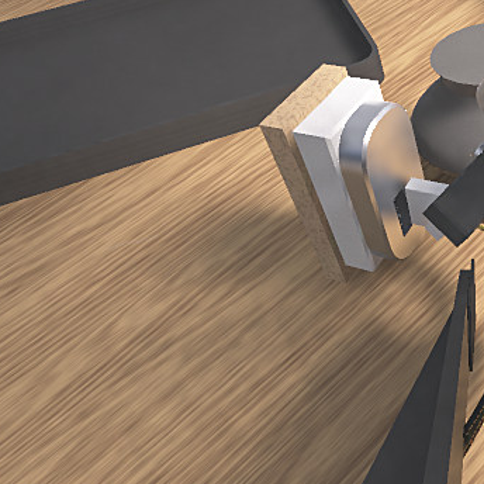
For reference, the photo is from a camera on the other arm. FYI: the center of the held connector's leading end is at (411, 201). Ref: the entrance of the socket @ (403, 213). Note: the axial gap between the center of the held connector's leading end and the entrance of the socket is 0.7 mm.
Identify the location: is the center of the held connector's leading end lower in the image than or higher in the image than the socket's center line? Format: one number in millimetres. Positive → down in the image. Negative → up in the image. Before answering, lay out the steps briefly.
Leading end at (411, 201), socket at (403, 213)
Gap along the axis ≈ 0.7 mm
Pushed straight in, it lands at (409, 200)
Its miss has a component of 13.9 px up in the image
Scale that way ≈ 3.26 px/mm
Offset = 13.9 / 3.26 = 4.3 mm
=> -4.3
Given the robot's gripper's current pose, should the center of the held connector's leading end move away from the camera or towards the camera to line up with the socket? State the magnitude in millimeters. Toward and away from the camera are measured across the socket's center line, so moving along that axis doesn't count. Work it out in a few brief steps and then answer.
Leading end at (411, 201), socket at (403, 213)
Gap along the axis ≈ 0.7 mm
Pushed straight in, it lands at (409, 200)
Its miss has a component of 3.5 px away from the camera
Scale that way ≈ 1.58 px/mm
Offset = 3.5 / 1.58 = 2.2 mm
=> Towards, 2.2 mm
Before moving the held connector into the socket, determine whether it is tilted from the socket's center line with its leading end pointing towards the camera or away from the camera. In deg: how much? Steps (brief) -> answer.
If it were straight, the held connector would be seen about 62° from end-on
It's seen about 67° from end-on
Its back end leans 67 - 62 = 5° away from the camera, so its leading end points towards the camera
=> Towards, 5°
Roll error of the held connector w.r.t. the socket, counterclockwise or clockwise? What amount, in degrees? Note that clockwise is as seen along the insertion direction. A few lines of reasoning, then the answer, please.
Across its leading end, its midline runs from (407, 206) to (414, 195)
Matched to the socket, that would run from (407, 206) to (414, 195)
So it's rolled about 0°
=> 0°
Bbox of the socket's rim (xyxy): [392, 188, 412, 237]
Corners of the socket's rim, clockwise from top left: (402, 188), (412, 225), (403, 237), (392, 200)
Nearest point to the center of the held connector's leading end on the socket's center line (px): (405, 213)
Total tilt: 6°
